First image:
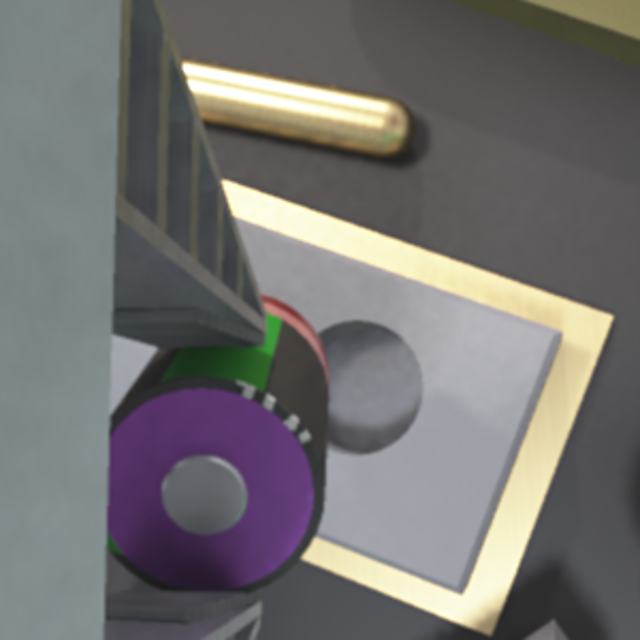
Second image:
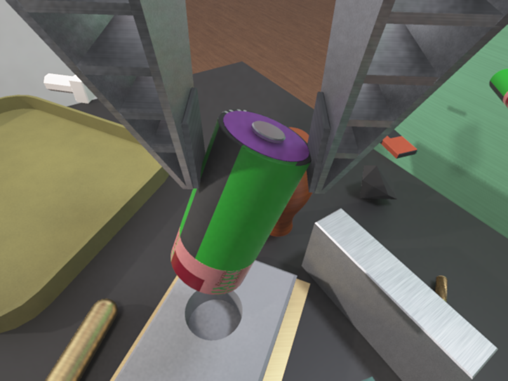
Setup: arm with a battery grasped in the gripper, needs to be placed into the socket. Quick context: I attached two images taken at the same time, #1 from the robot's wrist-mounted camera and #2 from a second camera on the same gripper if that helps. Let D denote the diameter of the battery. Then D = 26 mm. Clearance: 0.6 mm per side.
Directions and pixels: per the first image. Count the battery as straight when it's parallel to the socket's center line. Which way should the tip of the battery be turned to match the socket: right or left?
Right
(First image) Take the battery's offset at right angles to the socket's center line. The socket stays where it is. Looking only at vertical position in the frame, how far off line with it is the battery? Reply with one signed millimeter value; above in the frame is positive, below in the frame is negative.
-1.0 mm
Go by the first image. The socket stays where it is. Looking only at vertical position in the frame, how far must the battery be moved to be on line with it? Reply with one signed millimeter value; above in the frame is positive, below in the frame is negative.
+1.0 mm
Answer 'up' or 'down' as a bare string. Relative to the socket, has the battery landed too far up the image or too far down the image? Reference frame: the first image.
down
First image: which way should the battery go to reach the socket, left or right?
right
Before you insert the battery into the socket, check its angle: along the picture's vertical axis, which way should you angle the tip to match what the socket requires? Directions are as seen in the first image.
Down
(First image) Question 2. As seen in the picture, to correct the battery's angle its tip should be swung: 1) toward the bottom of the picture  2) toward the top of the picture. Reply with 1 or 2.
1
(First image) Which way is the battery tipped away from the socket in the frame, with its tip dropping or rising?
rising
